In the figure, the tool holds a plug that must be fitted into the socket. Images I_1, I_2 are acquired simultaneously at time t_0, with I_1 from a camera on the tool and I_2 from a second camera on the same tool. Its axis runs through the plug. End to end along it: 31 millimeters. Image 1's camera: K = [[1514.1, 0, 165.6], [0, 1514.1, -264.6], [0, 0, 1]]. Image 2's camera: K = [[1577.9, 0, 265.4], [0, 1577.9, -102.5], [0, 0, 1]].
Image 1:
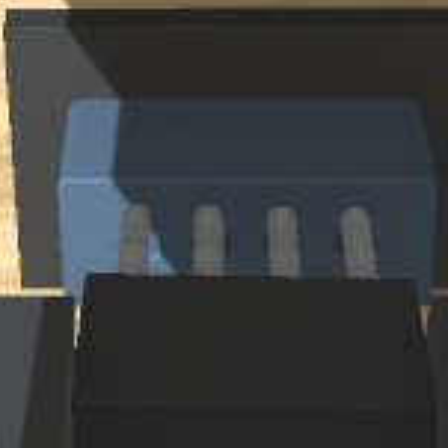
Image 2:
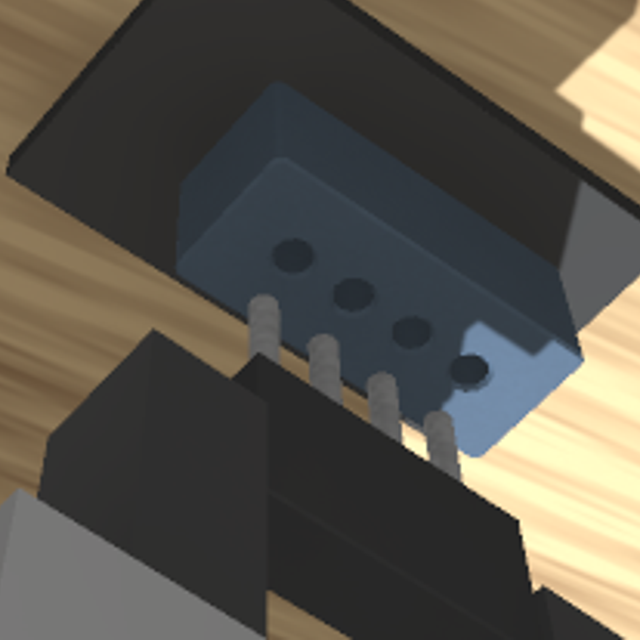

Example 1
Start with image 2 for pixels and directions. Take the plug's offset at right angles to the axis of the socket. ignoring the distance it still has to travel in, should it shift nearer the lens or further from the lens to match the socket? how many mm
nearer the lens, 4.2 mm
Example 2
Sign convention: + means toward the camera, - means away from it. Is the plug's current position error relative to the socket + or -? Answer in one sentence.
The error is -.
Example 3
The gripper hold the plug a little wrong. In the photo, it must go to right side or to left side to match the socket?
Right side
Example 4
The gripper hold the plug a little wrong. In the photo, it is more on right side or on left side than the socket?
Left side
